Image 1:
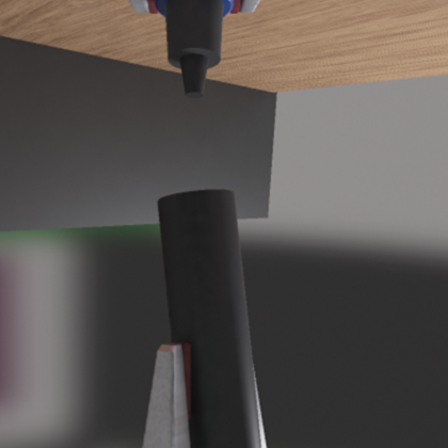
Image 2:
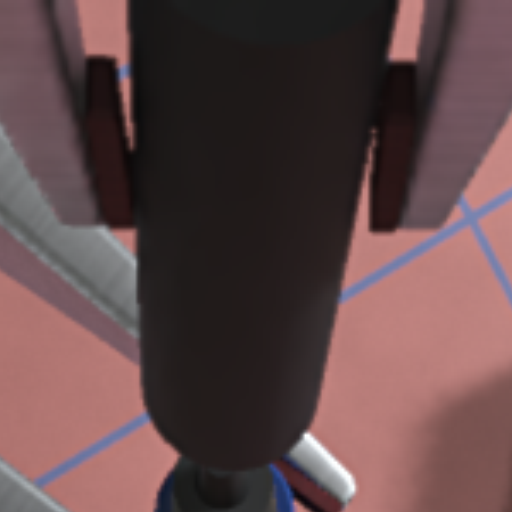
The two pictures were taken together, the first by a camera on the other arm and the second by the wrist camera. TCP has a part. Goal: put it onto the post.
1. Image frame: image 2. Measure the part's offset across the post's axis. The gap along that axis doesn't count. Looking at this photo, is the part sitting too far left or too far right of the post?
It's sitting too far right.

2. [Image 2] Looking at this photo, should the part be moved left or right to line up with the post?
It should be moved left.

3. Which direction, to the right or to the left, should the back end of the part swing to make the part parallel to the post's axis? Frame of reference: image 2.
Left

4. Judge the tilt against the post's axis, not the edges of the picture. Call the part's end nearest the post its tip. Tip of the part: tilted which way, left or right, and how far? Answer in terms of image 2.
3.5° to the left

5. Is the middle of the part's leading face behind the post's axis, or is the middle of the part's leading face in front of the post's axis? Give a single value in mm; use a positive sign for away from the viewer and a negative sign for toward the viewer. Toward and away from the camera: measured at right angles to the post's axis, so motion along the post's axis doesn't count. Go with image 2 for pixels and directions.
-0.7

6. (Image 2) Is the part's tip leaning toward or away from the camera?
It's leaning toward the camera.

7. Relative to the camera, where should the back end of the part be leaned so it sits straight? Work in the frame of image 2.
Toward the camera

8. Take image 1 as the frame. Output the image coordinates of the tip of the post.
x=194, y=95

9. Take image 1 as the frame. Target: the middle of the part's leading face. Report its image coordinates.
x=195, y=196

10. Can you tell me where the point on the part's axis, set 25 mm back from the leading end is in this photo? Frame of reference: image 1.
x=208, y=313

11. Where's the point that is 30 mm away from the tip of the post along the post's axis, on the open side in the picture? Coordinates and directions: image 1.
x=194, y=237

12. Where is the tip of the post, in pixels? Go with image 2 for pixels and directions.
x=221, y=458

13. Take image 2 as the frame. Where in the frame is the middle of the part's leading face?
x=230, y=386

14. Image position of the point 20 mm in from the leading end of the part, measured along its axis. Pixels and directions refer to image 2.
x=240, y=266

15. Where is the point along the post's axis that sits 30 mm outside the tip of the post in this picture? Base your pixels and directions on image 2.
x=213, y=339

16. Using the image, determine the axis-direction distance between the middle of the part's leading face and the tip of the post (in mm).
21.3 mm

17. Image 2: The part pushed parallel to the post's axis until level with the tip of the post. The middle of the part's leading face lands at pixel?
x=234, y=464

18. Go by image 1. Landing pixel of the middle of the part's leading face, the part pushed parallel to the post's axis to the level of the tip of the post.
x=195, y=97
